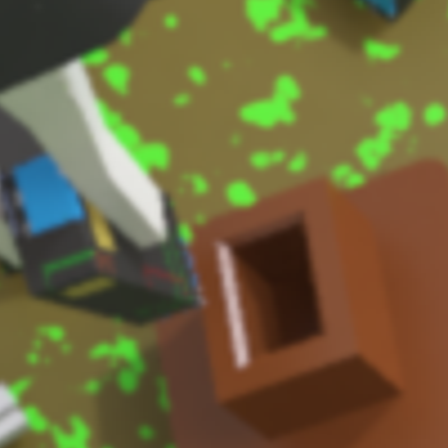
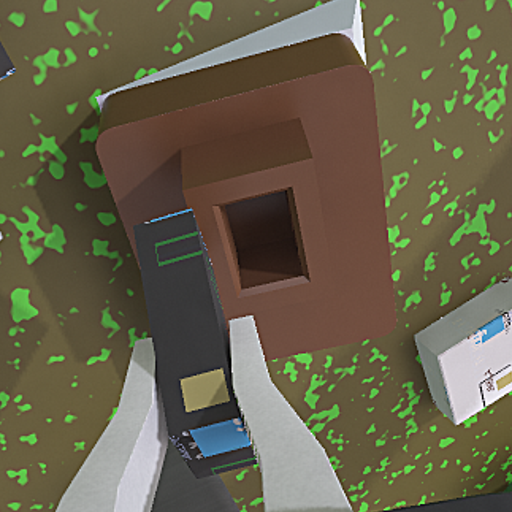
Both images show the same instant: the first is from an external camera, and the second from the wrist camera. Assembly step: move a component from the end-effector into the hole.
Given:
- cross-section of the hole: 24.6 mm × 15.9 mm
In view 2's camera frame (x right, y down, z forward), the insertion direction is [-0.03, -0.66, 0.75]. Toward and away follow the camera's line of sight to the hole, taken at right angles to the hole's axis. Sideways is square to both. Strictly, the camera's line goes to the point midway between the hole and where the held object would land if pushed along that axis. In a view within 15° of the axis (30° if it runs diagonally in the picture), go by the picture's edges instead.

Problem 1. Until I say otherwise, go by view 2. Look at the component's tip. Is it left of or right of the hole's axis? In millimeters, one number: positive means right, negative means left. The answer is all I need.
-20.6

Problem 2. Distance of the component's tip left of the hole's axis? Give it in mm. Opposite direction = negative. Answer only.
20.6
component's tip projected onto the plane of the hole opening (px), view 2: (174, 229)
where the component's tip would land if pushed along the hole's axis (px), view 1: (175, 276)
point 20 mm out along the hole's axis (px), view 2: (272, 294)

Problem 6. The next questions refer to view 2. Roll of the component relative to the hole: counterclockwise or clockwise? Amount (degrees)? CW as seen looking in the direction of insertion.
counterclockwise, 0.4°
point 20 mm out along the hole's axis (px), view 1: (222, 246)
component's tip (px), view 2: (174, 246)

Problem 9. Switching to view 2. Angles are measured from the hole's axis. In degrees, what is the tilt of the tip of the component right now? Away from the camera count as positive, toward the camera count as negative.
-17.7°

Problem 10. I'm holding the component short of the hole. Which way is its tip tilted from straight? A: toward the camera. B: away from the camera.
A

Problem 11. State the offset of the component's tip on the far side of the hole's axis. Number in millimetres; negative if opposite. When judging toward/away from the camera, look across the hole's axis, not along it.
-6.9
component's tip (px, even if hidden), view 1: (156, 261)
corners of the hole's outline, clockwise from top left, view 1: (224, 246), (298, 218), (318, 332), (244, 359)
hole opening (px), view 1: (271, 288)
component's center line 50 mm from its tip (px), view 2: (215, 444)
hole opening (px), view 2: (263, 245)
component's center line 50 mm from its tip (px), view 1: (49, 224)

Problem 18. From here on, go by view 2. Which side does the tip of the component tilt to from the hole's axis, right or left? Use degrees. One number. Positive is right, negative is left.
-6.4

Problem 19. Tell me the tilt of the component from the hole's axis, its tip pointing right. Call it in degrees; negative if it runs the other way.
-6.4

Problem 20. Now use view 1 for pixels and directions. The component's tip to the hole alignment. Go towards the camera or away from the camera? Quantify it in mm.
towards, 19.2 mm
